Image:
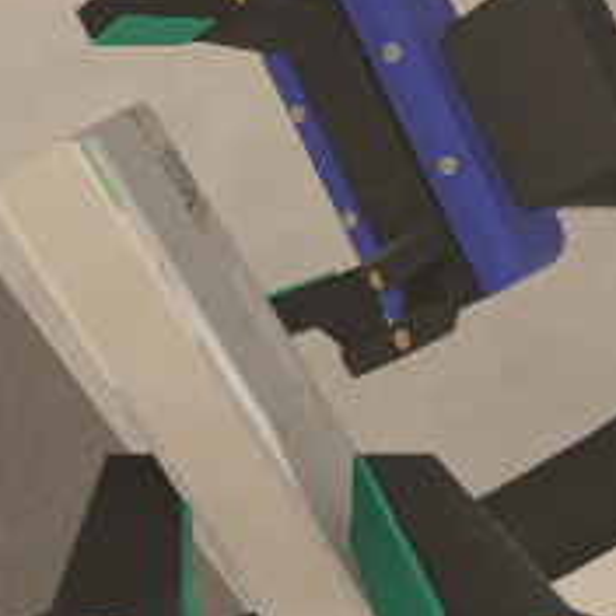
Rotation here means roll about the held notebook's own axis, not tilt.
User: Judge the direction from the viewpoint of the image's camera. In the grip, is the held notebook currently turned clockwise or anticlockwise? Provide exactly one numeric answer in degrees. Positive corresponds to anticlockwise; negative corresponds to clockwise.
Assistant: 31
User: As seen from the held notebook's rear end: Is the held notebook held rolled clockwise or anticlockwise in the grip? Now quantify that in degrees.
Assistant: anticlockwise, 31°
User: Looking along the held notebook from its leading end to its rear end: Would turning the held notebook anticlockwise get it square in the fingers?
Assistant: yes
